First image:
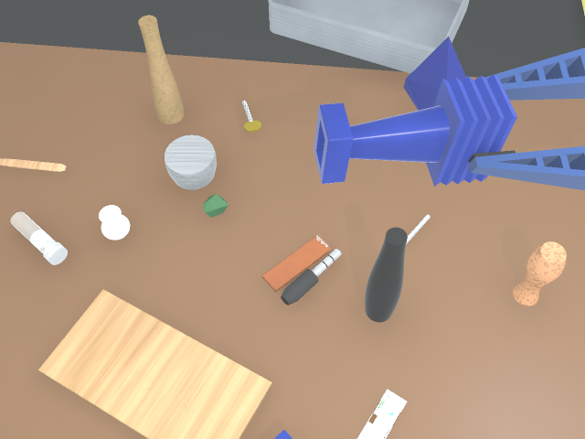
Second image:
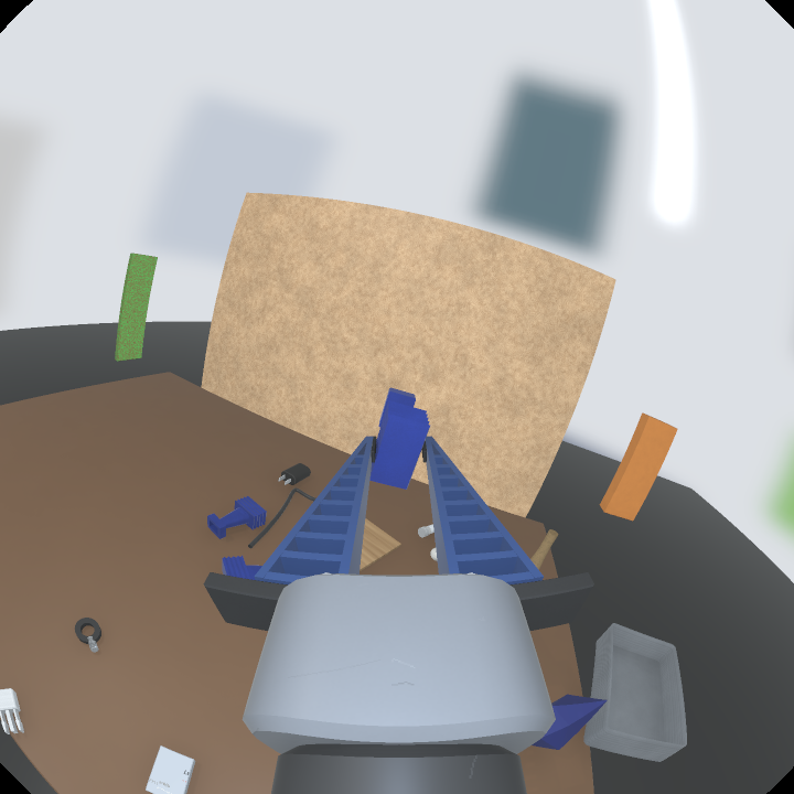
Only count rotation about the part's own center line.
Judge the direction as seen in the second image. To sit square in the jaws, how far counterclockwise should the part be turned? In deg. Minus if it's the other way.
17
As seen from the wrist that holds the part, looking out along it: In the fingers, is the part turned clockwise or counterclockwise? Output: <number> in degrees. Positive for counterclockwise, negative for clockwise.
-17
